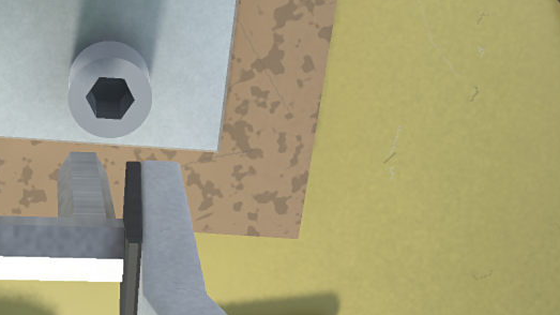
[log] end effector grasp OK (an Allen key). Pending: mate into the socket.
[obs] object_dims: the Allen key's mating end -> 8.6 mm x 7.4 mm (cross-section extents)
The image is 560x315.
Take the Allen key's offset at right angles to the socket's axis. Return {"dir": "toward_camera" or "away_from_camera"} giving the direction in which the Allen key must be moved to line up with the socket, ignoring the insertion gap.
{"dir": "toward_camera"}
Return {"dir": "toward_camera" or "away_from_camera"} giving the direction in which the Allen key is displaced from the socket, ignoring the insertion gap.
{"dir": "away_from_camera"}
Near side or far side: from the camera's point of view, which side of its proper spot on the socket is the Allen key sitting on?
Far side
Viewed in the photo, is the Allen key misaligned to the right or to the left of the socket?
Left
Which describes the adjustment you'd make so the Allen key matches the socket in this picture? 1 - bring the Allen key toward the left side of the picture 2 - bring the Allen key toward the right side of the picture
2
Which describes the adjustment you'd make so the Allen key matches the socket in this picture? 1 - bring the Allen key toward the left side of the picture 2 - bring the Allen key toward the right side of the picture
2
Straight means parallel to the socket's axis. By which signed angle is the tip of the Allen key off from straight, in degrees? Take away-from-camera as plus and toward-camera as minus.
+9°
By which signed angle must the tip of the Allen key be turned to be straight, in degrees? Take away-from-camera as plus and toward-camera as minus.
-9°
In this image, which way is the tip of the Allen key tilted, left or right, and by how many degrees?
Left, 2 degrees
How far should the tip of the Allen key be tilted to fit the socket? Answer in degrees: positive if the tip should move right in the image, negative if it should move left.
+2°
